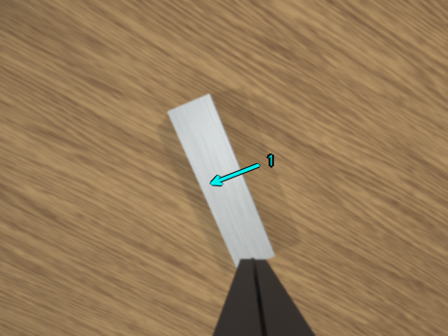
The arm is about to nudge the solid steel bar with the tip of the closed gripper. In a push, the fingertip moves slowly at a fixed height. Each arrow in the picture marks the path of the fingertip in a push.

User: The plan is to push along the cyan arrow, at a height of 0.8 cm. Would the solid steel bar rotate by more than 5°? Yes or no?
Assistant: Yes
